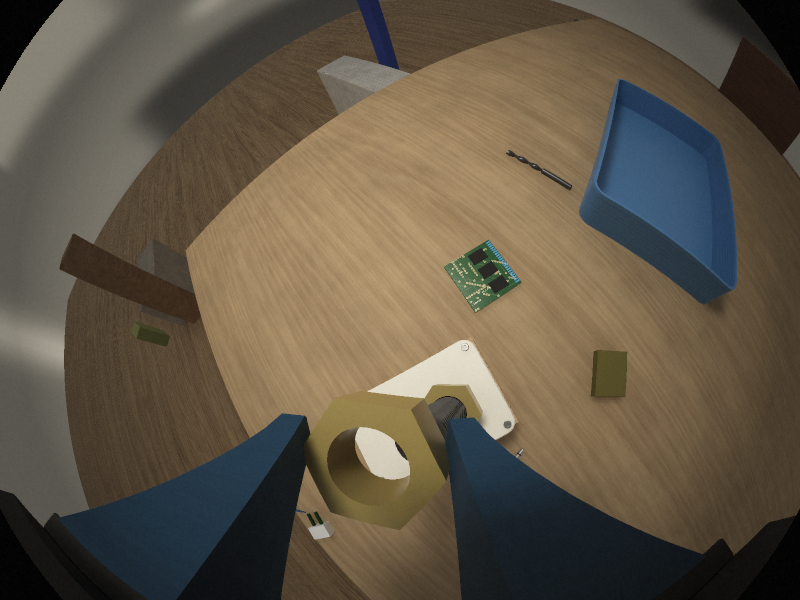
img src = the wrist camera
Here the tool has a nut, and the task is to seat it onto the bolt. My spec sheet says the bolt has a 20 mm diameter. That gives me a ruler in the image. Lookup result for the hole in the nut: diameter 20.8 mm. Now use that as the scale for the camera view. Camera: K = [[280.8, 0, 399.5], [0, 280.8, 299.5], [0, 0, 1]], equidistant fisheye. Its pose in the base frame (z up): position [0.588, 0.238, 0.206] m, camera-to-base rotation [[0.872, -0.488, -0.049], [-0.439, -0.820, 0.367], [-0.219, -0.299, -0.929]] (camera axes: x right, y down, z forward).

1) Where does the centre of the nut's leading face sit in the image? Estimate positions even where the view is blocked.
(388, 447)
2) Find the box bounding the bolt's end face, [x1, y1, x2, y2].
[395, 415, 446, 464]
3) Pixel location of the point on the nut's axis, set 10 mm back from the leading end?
(376, 459)
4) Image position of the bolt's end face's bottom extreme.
(420, 463)
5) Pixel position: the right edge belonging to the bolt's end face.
(446, 441)
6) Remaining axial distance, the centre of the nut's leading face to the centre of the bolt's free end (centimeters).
1.9 cm
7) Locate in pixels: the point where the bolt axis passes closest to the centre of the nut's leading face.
(402, 455)
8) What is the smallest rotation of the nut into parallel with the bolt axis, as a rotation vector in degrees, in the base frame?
[-4, -2, -1]
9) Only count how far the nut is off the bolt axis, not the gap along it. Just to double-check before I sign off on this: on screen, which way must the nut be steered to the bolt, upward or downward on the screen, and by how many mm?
Downward, 2 mm
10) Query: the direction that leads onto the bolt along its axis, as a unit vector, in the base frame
[0.12, 0.00, -0.99]
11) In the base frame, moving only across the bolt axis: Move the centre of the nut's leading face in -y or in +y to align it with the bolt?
-y
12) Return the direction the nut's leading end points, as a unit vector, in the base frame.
[0.08, 0.08, -0.99]
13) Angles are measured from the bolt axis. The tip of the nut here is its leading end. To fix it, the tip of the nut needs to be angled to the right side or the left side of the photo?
It needs to be angled to the right side.
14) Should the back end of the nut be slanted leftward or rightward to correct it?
It should be slanted leftward.
